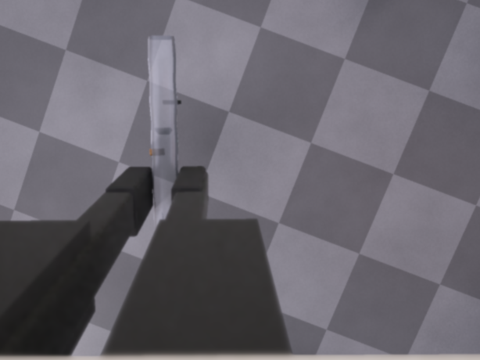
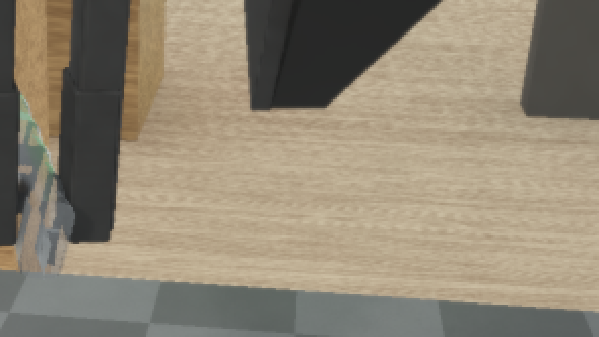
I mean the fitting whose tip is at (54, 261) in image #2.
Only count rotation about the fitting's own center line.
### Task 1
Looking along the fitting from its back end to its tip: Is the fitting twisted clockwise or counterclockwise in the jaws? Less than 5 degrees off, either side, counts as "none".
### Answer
Counterclockwise
